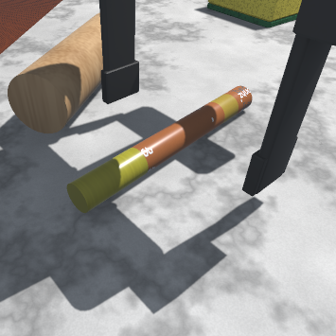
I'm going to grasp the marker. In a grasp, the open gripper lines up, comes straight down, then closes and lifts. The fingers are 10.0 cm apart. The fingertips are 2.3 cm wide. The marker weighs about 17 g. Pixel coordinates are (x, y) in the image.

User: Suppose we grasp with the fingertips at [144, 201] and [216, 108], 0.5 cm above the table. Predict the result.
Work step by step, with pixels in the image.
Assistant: Way in: a finger hits the marker at [233, 93].
Answer: A finger hits the marker on the way in.
